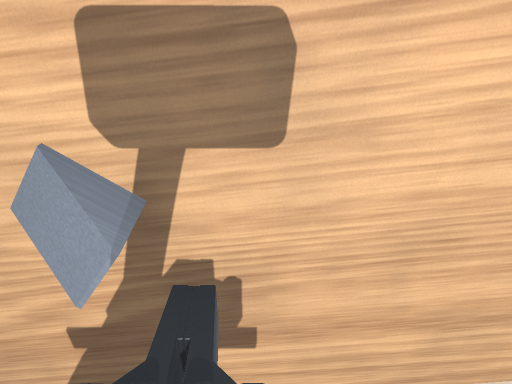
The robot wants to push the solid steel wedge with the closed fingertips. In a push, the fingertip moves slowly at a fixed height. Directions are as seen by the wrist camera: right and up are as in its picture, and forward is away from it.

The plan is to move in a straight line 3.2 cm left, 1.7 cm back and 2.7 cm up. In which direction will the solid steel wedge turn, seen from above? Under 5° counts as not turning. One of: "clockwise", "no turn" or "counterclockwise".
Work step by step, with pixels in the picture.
The push goes from (196, 306) to (94, 243).
In the picture, it goes mostly left.
The center of mass is at (82, 225). Projected to the push's height, it's at (67, 246).
The push's line passes above the center of mass.
Pushing left, above the center of mass, turns it counterclockwise.
Answer: counterclockwise

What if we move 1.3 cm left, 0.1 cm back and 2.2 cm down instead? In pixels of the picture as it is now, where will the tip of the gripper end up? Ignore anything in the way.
(163, 361)

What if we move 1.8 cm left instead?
(151, 306)

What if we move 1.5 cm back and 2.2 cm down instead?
(189, 383)

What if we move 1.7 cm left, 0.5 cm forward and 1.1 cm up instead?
(158, 274)
